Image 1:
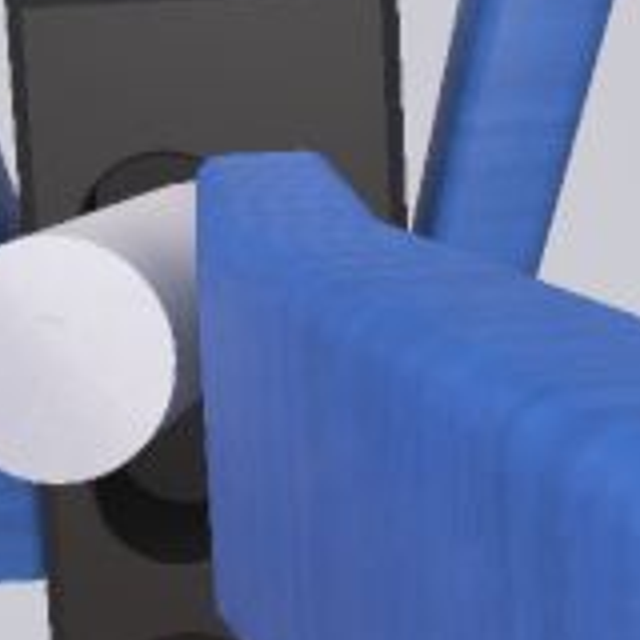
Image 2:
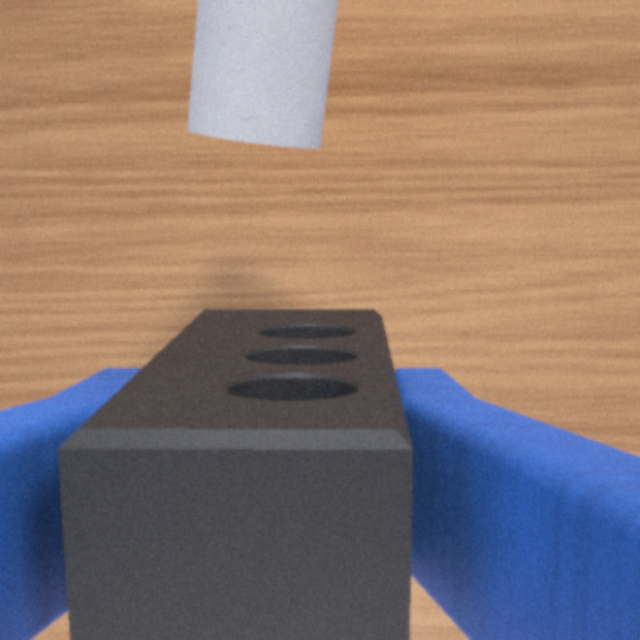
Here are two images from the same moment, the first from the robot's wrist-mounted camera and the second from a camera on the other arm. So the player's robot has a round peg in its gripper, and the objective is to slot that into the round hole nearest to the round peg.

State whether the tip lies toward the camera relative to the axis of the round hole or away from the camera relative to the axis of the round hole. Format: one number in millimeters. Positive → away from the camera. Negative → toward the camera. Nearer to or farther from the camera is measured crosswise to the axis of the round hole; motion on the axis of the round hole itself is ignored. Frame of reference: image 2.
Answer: -1.5
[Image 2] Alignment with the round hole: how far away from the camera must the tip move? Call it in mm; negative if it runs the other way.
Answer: 1.5
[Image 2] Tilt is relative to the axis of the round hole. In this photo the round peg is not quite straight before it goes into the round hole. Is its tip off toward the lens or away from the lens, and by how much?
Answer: Away from the lens, 5°
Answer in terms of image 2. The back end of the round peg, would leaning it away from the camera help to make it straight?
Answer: Yes
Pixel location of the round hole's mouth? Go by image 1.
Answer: (164, 242)
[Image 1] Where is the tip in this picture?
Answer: (194, 277)
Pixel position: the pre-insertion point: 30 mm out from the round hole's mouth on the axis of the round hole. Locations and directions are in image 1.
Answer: (143, 313)
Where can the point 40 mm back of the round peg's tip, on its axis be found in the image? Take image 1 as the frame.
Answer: (70, 349)
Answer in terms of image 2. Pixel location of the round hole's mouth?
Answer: (292, 386)
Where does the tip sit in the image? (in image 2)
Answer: (254, 138)
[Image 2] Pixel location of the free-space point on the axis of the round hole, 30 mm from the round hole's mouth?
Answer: (289, 98)
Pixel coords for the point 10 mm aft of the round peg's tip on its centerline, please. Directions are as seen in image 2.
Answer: (264, 34)
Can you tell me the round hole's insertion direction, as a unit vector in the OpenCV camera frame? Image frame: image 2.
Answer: [0.00, 0.97, 0.22]
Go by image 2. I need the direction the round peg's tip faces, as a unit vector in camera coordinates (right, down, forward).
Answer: [-0.13, 0.94, 0.31]
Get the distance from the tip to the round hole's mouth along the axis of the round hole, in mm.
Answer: 26.0 mm
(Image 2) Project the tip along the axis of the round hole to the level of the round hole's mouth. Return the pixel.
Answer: (258, 389)
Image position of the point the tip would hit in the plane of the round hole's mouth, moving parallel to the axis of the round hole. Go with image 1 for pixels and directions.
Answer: (206, 219)
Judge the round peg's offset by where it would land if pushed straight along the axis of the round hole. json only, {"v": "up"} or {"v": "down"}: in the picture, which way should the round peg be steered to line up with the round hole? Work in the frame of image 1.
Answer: {"v": "down"}
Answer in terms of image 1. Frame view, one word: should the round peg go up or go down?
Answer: down
